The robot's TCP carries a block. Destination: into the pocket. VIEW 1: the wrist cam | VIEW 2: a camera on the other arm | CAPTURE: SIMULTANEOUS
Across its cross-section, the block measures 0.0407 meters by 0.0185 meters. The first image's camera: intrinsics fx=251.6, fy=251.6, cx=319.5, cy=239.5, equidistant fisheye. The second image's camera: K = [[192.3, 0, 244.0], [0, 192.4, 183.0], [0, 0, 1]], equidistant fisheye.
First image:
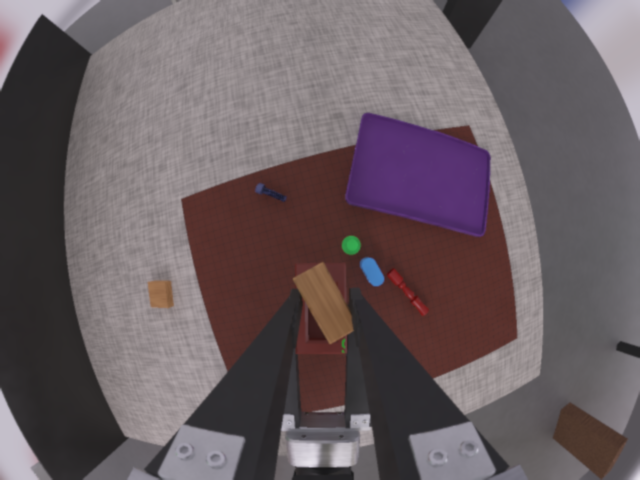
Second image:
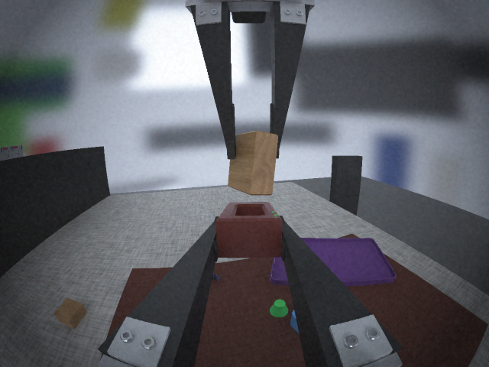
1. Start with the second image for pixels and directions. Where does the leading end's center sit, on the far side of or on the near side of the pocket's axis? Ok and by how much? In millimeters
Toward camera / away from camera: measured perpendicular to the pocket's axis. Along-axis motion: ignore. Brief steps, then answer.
Leading end at (248, 190), pocket at (249, 208)
Gap along the axis ≈ 12.7 mm
Pushed straight in, it lands at (248, 206)
Its miss has a component of 2.6 px to the far side
Scale that way ≈ 0.22 px/mm
Offset = 2.6 / 0.22 = 11.8 mm
Answer: 11.8 mm to the far side
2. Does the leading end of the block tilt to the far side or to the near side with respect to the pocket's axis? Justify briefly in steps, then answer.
If it were straight, the block would be seen about 85° from end-on
It's seen about 82° from end-on
Its tail end leans 85 - 82 = 3° to the near side, so its leading end points to the far side
Answer: Far side
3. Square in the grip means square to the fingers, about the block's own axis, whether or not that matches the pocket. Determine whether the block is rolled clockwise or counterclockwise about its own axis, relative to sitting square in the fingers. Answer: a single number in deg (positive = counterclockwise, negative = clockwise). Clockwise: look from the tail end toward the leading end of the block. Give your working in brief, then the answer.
Across its leading end, its midline runs from (238, 190) to (256, 190)
Square in the fingers, that would run from (237, 189) to (258, 191)
So it's rolled about 28° counterclockwise
Answer: 28
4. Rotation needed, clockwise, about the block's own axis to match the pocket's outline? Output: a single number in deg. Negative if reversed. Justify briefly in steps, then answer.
Across its leading end, its midline runs from (238, 190) to (256, 190)
Matched to the pocket, that would run from (237, 189) to (258, 191)
So it's rolled about 29° counterclockwise
Answer: 29
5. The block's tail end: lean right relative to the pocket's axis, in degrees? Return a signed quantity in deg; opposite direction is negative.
6
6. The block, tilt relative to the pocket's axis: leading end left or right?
Left
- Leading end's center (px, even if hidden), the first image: (319, 297)
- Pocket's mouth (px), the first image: (321, 312)
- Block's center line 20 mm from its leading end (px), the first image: (322, 300)
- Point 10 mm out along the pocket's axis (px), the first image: (321, 313)
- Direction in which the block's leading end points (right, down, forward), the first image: [-0.09, 0.15, 0.98]
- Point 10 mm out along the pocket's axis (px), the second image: (249, 195)
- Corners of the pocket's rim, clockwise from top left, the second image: (237, 204), (261, 204), (266, 214), (233, 215)
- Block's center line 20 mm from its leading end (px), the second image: (250, 165)
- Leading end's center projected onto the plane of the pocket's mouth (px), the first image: (319, 297)
